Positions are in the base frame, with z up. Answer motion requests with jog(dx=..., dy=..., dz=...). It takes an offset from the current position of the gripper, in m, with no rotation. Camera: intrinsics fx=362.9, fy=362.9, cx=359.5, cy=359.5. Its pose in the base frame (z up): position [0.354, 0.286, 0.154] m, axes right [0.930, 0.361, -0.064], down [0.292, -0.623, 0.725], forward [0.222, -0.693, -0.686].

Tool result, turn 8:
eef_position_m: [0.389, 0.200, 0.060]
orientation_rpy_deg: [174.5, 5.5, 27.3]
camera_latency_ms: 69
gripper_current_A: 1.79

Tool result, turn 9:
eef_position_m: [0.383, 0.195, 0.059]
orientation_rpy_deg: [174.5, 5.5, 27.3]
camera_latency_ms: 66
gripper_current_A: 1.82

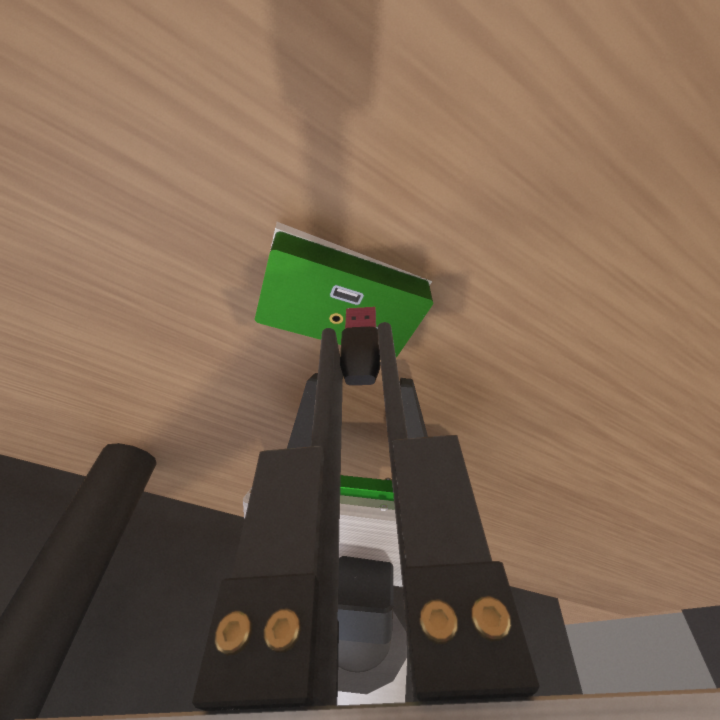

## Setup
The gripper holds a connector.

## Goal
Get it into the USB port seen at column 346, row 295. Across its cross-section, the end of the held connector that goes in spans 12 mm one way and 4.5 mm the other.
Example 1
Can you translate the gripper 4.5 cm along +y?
jog(dx=0.000, dy=0.045, dz=0.000)

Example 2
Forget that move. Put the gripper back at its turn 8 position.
jog(dx=0.006, dy=0.005, dz=0.001)

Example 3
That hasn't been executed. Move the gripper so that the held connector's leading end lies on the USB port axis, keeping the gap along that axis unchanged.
jog(dx=-0.003, dy=-0.009, dz=0.000)
